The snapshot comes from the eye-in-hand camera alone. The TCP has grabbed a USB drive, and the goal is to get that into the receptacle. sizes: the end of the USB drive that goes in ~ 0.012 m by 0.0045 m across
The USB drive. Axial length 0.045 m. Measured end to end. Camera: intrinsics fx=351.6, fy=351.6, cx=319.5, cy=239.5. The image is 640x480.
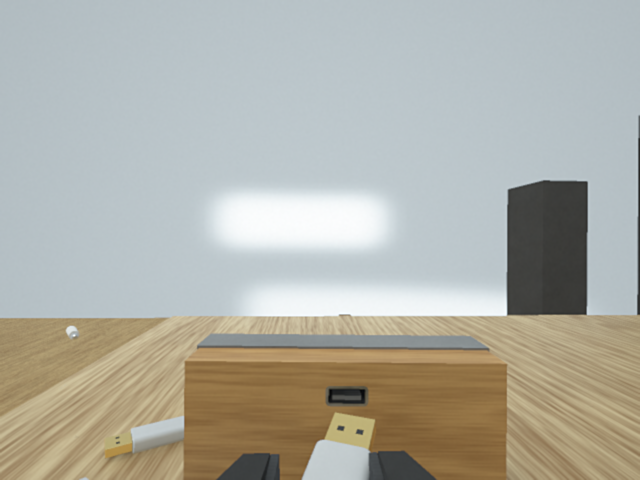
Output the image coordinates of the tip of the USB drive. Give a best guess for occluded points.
[355, 422]

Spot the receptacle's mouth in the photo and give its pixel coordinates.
[346, 396]

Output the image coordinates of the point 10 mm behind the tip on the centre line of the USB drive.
[346, 449]

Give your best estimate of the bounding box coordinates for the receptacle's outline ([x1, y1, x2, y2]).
[328, 388, 365, 403]

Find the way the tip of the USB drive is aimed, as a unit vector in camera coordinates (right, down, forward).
[0.31, -0.24, 0.92]

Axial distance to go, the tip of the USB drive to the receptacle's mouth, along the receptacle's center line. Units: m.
0.0169 m

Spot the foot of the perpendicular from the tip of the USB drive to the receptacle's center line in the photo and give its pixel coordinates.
[351, 422]

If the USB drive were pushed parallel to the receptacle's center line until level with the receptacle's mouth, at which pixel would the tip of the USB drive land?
[350, 396]

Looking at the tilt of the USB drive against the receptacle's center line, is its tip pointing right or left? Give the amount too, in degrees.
20° right

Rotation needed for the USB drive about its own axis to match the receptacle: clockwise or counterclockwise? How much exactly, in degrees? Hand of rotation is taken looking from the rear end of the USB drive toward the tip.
2° clockwise

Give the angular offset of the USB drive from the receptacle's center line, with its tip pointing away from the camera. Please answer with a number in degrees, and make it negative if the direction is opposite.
-11

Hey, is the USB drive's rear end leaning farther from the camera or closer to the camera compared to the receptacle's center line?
Farther

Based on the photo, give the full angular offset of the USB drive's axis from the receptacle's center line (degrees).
23
